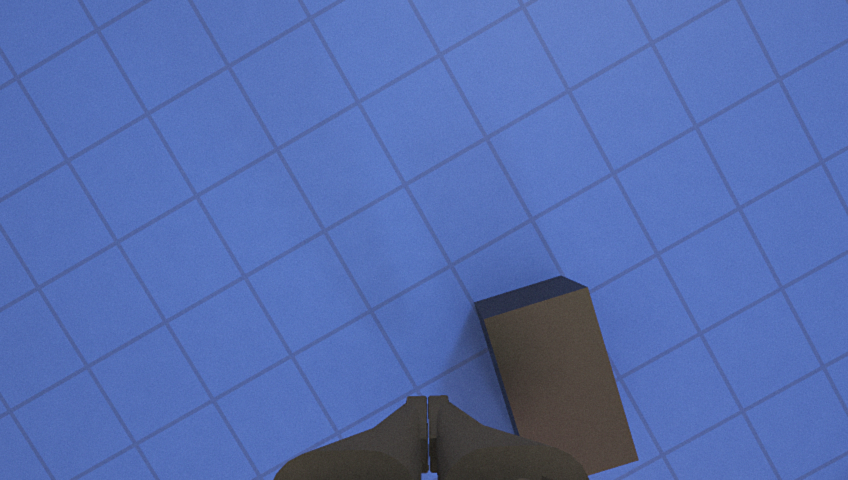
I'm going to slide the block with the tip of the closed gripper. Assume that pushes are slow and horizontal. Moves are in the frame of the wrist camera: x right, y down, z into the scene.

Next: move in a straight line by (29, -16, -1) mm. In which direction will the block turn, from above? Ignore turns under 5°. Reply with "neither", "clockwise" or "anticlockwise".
clockwise

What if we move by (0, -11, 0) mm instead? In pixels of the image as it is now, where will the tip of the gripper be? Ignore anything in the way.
(427, 376)

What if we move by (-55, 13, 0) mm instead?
(261, 449)

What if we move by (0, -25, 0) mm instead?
(427, 334)
